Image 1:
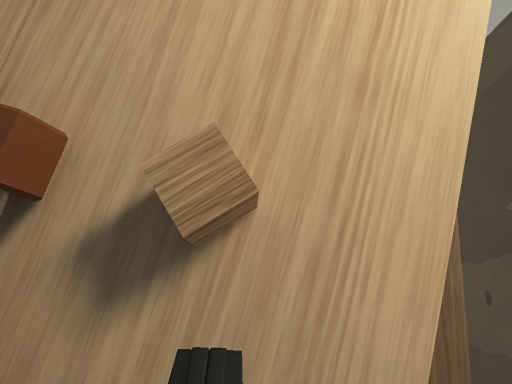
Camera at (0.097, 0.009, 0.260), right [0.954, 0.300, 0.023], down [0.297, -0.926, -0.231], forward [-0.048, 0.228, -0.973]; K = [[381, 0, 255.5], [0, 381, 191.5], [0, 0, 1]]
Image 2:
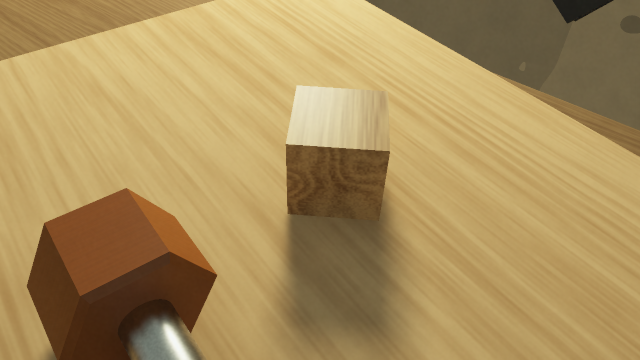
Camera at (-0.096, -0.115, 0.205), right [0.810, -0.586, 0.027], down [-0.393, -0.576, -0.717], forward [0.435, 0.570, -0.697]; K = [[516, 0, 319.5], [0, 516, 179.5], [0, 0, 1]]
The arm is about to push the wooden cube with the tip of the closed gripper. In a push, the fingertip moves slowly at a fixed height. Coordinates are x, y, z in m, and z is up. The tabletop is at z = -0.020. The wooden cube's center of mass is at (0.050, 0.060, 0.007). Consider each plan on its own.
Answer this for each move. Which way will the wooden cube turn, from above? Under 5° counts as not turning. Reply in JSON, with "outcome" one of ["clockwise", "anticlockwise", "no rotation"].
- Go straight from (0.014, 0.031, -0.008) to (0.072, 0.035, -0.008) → {"outcome": "anticlockwise"}
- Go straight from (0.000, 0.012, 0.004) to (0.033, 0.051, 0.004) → {"outcome": "clockwise"}
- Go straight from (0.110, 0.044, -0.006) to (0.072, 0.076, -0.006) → {"outcome": "anticlockwise"}
